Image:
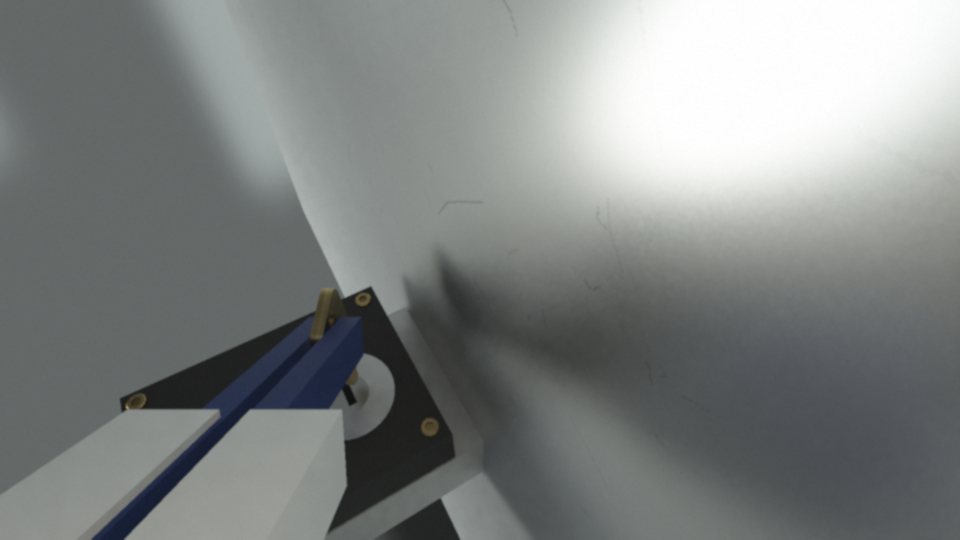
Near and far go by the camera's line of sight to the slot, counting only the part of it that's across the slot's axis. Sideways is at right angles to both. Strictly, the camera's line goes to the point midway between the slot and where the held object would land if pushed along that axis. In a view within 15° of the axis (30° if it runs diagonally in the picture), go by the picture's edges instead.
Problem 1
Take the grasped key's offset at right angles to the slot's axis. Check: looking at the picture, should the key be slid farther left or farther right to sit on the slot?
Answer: Farther left
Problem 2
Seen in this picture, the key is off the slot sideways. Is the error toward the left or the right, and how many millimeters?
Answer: Toward the right, 4.2 mm
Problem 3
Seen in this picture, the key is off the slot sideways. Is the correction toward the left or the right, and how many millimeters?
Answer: Toward the left, 4.2 mm
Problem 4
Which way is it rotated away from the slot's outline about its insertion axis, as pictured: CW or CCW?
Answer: CW
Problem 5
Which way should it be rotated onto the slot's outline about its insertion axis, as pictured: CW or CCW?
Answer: CCW
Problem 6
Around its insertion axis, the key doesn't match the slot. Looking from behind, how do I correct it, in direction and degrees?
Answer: Counter-clockwise by 30°
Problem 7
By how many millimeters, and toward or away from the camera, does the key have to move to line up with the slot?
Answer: 1.5 mm toward the camera.
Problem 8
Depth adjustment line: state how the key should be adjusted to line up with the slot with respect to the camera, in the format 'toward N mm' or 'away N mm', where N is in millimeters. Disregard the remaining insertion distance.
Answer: toward 1.5 mm
